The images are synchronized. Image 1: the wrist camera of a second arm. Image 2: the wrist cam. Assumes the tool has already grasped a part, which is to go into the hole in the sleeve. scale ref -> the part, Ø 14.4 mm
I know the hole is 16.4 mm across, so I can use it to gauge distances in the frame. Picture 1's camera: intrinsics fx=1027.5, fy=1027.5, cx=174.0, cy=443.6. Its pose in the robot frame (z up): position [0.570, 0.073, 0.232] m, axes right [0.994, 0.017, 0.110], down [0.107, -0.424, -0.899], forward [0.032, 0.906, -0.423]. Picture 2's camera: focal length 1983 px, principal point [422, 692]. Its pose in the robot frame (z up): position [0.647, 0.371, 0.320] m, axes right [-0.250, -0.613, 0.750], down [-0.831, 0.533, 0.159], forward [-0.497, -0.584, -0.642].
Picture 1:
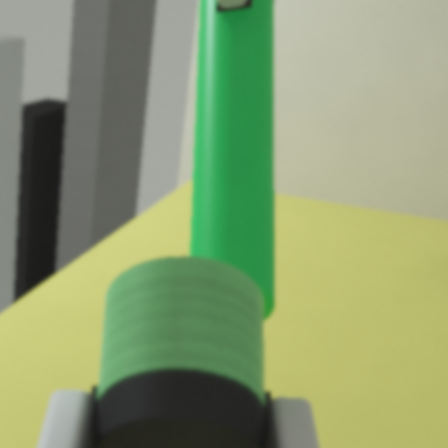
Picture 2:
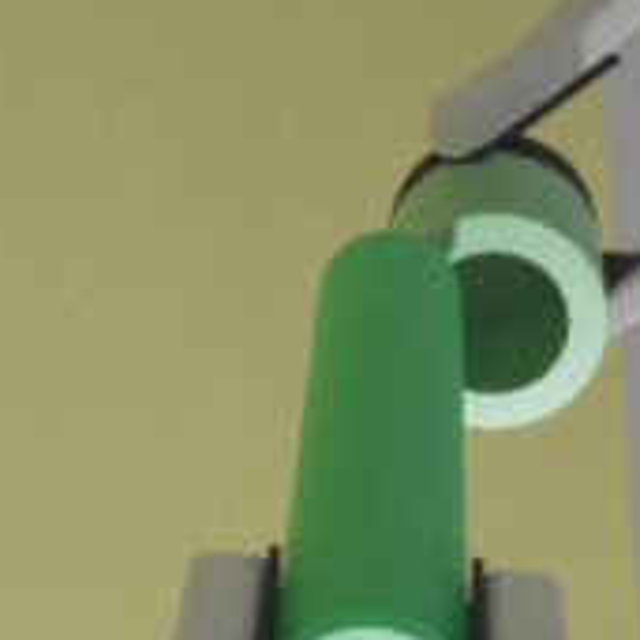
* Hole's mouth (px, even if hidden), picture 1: [184, 305]
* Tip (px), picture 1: [231, 310]
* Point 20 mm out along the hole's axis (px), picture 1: [187, 204]
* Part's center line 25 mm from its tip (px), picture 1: [233, 189]
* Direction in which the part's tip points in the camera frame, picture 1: [-0.04, 0.89, -0.45]
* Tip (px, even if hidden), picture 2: [389, 295]
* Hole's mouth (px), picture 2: [492, 324]
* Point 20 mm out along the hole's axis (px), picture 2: [492, 408]
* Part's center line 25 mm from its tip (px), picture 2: [384, 400]
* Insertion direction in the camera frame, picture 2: [0.03, -0.56, 0.83]
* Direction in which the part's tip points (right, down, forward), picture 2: [0.01, -0.55, 0.83]
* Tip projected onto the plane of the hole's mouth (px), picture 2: [392, 271]
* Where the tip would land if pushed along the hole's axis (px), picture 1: [230, 341]

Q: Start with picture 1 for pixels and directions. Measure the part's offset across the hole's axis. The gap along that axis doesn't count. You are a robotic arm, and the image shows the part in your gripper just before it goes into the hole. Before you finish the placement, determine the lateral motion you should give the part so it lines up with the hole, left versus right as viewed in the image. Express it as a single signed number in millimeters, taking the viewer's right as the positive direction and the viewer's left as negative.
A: -7 mm

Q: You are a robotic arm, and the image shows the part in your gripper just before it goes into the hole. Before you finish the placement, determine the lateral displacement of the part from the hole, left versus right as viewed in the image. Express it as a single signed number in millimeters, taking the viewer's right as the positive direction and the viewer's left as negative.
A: +7 mm

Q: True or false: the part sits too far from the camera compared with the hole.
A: True

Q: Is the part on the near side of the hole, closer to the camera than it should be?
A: No

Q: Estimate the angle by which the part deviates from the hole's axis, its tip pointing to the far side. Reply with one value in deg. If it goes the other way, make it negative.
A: 1

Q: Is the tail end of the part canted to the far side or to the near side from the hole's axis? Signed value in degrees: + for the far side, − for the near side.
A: -1

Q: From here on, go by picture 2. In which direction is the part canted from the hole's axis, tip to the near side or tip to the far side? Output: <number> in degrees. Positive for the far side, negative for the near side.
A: 1
